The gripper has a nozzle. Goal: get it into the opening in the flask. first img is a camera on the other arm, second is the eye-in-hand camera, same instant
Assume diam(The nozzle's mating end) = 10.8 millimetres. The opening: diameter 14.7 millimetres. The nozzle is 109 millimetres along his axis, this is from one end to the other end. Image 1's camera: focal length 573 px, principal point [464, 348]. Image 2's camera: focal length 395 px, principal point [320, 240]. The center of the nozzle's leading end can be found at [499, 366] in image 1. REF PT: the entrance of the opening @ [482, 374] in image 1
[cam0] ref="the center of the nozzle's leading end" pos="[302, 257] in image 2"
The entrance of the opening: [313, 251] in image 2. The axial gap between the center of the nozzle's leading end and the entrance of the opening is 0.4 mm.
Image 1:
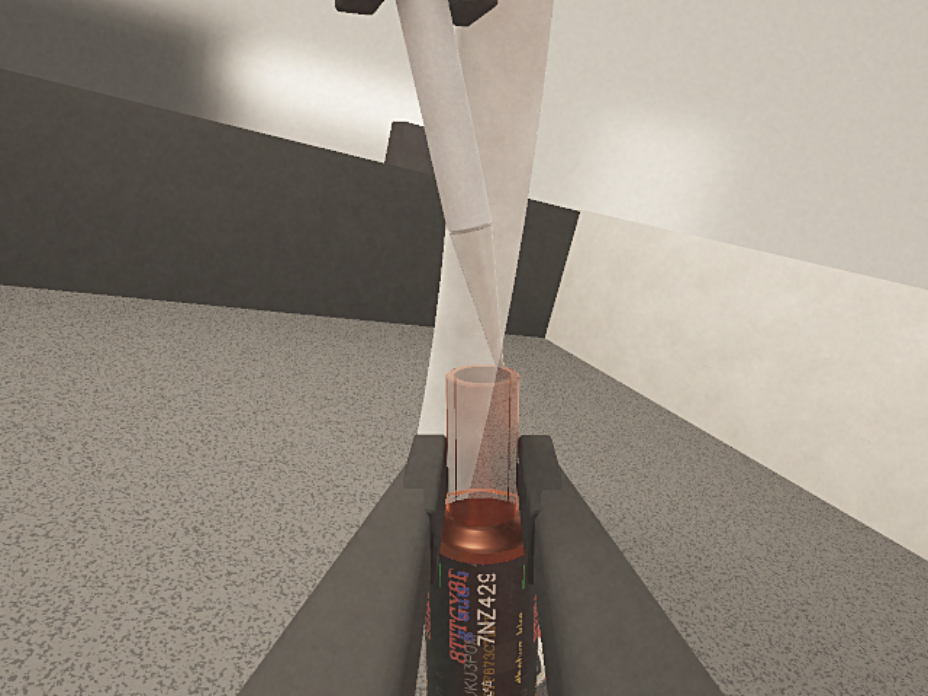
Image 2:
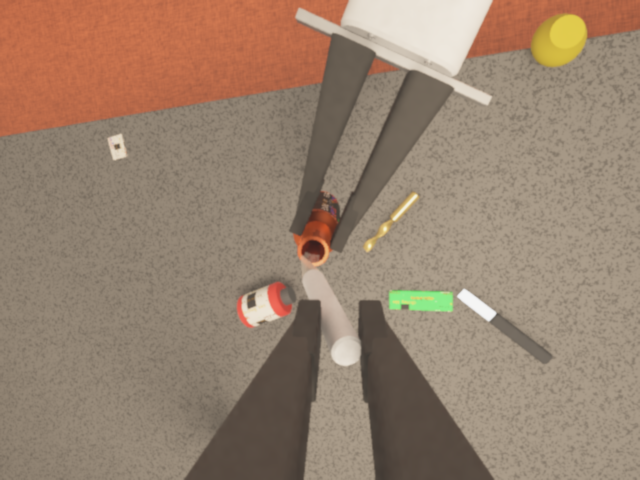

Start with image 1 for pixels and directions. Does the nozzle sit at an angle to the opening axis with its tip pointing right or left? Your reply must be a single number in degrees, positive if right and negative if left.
12
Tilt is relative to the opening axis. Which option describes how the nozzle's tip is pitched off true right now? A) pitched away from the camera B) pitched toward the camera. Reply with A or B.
A
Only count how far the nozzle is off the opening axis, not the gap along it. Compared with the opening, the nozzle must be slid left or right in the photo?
Left
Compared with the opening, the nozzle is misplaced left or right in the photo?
Right
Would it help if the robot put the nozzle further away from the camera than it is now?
No
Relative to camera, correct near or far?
Near
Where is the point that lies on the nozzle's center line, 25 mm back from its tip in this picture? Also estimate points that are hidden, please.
[481, 278]
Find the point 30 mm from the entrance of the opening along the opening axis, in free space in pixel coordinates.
[483, 258]
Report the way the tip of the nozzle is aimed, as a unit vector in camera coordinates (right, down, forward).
[0.21, 0.92, 0.33]
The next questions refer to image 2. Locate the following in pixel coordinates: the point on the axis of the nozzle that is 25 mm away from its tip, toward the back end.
[309, 270]
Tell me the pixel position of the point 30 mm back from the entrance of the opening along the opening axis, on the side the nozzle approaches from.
[309, 268]
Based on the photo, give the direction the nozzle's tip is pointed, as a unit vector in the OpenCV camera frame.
[-0.19, -0.26, 0.95]
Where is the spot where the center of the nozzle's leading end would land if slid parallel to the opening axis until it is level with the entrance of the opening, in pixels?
[302, 256]
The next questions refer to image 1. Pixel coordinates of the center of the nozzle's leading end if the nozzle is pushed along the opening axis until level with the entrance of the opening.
[499, 368]
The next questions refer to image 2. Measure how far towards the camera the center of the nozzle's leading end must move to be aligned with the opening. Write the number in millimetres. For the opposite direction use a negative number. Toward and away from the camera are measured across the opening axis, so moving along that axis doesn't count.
5
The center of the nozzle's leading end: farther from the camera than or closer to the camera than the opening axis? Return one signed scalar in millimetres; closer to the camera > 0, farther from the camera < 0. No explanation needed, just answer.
-5
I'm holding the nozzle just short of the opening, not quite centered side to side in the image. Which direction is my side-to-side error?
Leftward.
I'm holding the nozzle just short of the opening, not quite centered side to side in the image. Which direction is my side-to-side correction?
Rightward.
